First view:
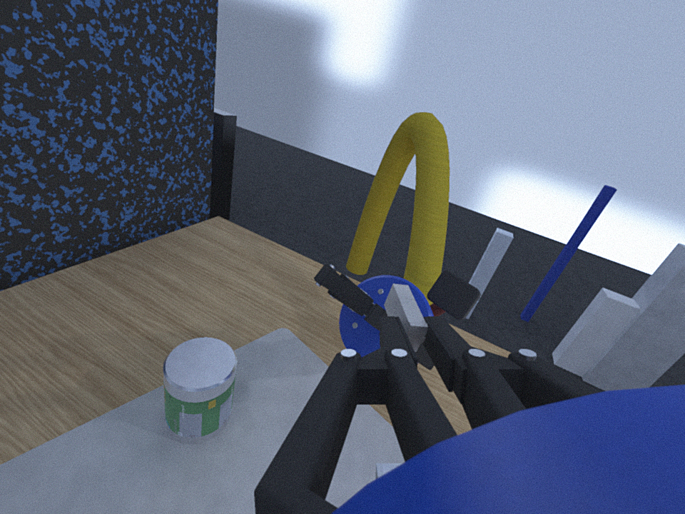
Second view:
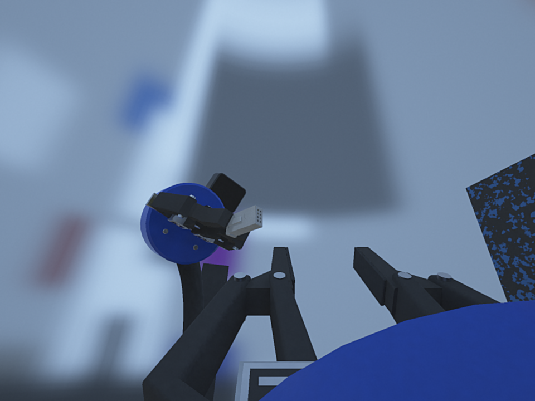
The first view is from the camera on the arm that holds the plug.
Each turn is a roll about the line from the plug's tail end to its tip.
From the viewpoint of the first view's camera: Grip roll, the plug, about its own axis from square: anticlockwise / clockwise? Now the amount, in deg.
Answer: clockwise, 14°
